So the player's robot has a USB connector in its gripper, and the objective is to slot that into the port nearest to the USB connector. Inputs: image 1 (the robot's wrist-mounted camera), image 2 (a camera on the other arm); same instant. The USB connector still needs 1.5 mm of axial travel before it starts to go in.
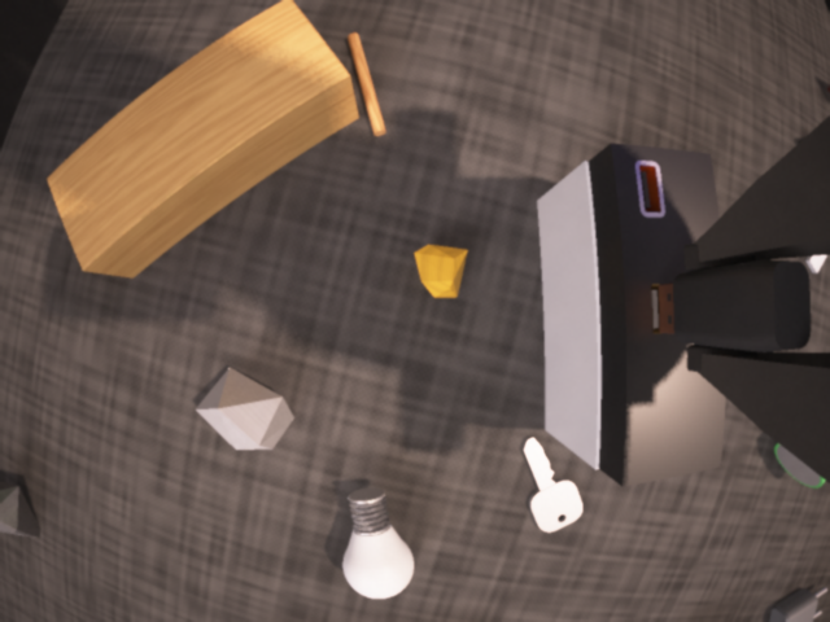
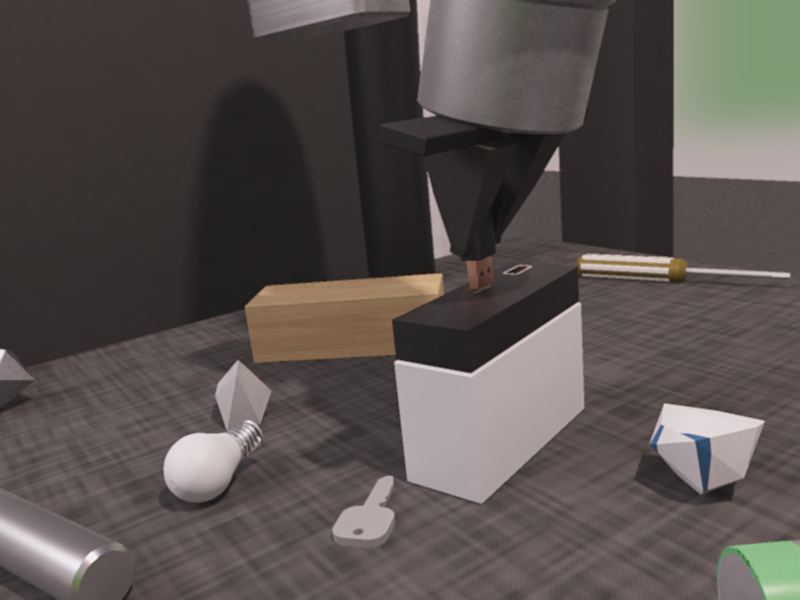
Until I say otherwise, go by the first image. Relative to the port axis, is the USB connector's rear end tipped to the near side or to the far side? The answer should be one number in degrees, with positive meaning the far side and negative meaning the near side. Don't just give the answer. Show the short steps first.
If it were straight, the USB connector would be seen about 33° from end-on
It's seen about 29° from end-on
Its rear end leans 33 - 29 = 4° to the near side, so its tip points to the far side
Answer: -4
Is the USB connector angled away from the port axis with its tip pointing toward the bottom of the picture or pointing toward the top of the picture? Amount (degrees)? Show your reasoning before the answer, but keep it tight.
Tip at [666, 308]
30 mm back along its center line: [736, 306]
If it were straight, that would be at [743, 306]
The difference has a component of 0.2 px toward the bottom of the picture
At about 5.15 px/mm, that's 0.2 / 5.15 = 0.0 mm
Its rear end leans asin(0.0 / 30) = 0° that way
Answer: 0 degrees
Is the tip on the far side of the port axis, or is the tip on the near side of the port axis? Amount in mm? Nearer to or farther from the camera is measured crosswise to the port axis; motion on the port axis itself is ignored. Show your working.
The first image: tip at [666, 308], port at [659, 309]
The second image: tip at [482, 285], port at [480, 289]
Let g be the gap along the axis, d the offset away from the first image's camera, and s the offset downward in the first image
s ≈ -0.1 mm
In the first image it looks 1.7 mm out along the axis: 0.53 g + 0.85 d = 1.7
In the second image it looks 1.3 mm out along the axis: 0.96 g - 0.15 d - 0.23 s = 1.3
Solving: g = 1.5 mm, d = 1.1 mm
Answer: Far side, 1.1 mm
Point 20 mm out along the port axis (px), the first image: [706, 307]
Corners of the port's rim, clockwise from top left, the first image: [650, 284], [666, 284], [668, 332], [652, 333]
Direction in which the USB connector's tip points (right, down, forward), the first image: [0.03, 0.01, 1.00]
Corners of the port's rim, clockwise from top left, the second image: [467, 292], [483, 284], [493, 285], [477, 293]
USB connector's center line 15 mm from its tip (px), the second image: [477, 249]
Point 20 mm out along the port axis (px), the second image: [476, 240]
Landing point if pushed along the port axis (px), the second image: [482, 289]
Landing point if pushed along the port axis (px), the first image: [663, 308]
